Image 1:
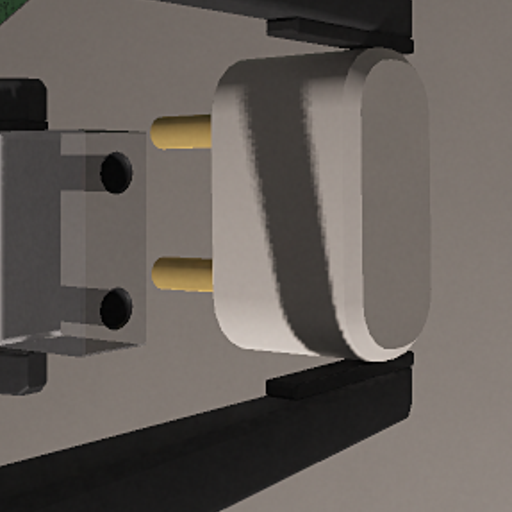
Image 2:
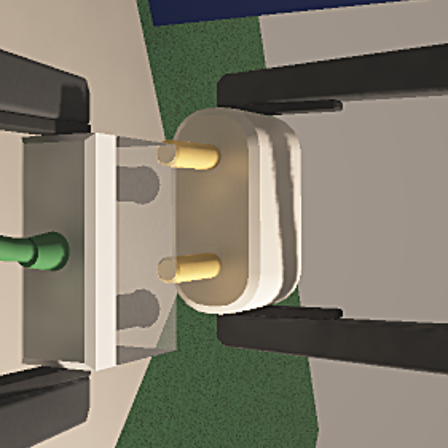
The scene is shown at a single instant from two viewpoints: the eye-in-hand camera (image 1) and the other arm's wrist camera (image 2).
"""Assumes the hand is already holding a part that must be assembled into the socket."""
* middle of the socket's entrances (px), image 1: [116, 240]
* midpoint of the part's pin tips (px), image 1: [160, 202]
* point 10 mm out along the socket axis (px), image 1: [168, 243]
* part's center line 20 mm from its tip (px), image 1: [272, 203]
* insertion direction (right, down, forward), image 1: [-0.86, 0.00, 0.51]
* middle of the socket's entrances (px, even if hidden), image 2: [142, 246]
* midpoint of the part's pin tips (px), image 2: [166, 211]
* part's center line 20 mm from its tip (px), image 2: [219, 210]
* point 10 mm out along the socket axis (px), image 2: [172, 245]
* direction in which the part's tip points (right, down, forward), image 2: [-0.54, 0.01, -0.84]
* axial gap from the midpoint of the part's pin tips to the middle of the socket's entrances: 8.3 mm
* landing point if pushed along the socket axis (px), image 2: [142, 211]
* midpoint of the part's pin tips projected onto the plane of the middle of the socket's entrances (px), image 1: [117, 201]
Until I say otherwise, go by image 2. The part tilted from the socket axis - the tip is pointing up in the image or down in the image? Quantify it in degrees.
1° down
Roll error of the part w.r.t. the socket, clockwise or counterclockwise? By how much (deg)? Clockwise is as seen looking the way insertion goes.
0°
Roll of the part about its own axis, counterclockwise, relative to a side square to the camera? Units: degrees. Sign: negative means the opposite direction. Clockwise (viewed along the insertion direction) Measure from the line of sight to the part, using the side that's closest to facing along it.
+1
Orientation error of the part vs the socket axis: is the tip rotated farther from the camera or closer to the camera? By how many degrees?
1° farther
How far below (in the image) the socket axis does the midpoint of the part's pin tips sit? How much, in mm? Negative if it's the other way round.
-5.5
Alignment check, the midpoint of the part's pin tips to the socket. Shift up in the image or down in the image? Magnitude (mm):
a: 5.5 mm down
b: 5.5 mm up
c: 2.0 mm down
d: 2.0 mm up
a
